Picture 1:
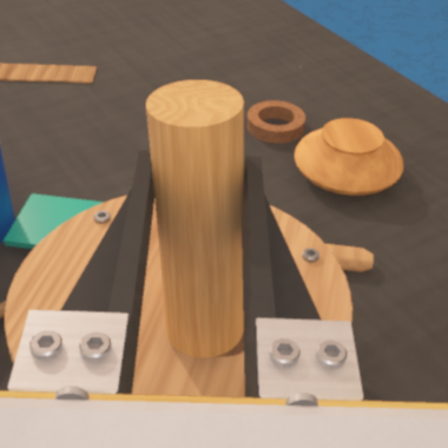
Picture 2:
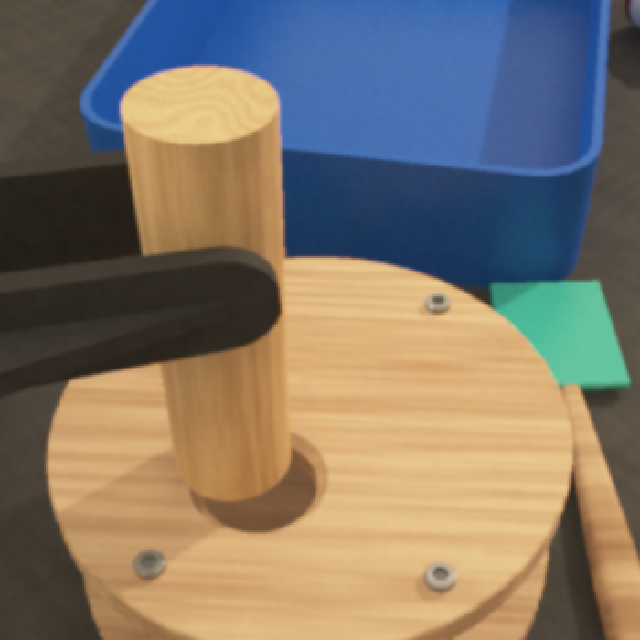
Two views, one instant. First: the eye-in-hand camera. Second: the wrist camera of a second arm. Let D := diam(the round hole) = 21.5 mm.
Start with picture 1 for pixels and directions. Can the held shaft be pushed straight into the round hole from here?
Not yet. Swing the held shaft's top 2° right, pivoting on its bottom. Move the held shaft 5.0 mm right and 4.0 mm farther from the camera. Then guide it straight in.
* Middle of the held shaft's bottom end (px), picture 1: [205, 328]
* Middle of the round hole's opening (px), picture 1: [223, 321]
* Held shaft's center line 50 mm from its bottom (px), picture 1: [198, 180]
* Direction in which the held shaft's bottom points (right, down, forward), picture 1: [-0.01, 0.81, 0.59]
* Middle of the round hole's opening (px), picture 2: [258, 478]
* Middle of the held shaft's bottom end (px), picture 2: [233, 456]
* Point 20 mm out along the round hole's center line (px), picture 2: [250, 405]
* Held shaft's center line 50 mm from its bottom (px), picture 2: [212, 232]
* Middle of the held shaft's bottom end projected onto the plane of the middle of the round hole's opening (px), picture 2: [234, 461]
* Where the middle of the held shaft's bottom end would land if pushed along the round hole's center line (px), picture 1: [205, 331]
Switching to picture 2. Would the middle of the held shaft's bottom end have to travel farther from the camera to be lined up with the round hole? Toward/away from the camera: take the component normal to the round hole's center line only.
No
